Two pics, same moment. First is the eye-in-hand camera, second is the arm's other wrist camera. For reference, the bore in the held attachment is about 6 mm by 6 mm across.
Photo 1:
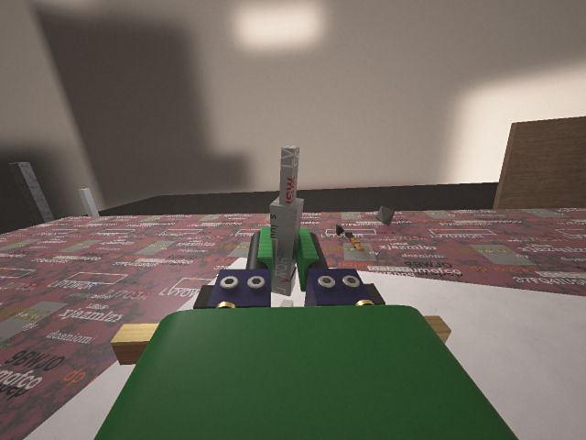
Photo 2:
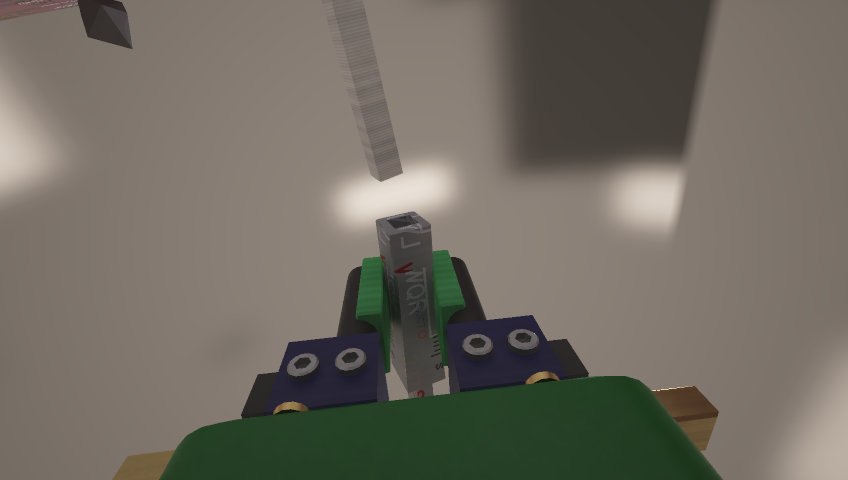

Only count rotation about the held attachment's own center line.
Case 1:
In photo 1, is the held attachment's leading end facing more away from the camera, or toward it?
Away
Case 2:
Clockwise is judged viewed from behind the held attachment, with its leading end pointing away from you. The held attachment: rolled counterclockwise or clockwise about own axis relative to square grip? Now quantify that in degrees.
Clockwise, 19°
